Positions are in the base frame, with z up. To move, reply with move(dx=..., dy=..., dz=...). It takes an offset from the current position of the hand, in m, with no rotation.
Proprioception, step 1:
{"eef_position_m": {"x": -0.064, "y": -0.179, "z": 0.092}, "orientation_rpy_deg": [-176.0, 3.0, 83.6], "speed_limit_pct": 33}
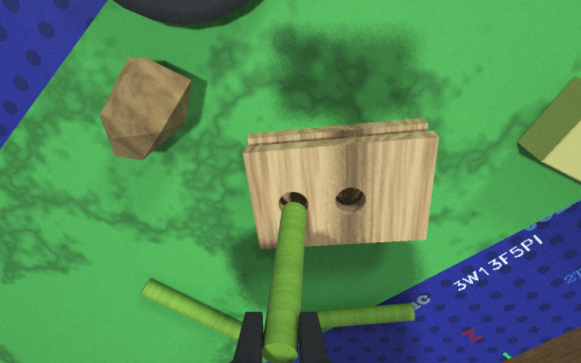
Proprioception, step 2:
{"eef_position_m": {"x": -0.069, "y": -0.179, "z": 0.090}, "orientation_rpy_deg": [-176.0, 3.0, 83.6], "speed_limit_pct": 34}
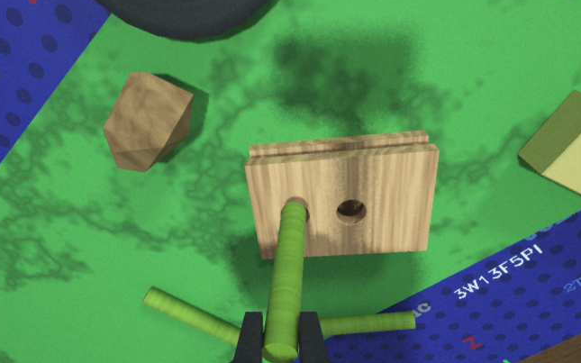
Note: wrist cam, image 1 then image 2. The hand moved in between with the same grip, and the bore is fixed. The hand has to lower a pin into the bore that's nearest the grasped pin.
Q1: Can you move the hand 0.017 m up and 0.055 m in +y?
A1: move(dx=0.000, dy=0.055, dz=0.017)

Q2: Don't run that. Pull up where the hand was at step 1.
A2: {"x": -0.064, "y": -0.179, "z": 0.092}

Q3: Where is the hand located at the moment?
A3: {"x": -0.069, "y": -0.179, "z": 0.090}
